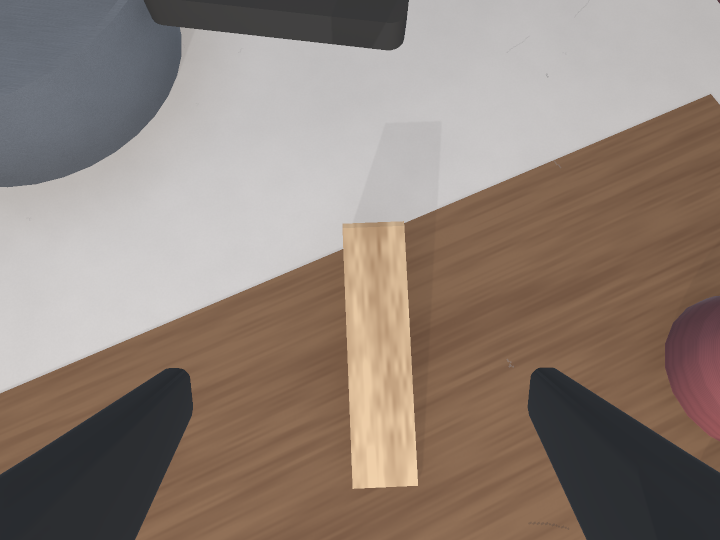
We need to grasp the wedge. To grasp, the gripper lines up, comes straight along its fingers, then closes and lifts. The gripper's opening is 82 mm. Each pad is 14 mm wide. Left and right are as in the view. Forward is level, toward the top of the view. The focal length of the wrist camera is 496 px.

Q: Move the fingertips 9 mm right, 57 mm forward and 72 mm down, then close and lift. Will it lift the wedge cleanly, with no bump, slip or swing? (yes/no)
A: yes

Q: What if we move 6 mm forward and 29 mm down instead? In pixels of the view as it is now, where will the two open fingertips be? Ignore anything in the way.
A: (224, 379) and (496, 379)
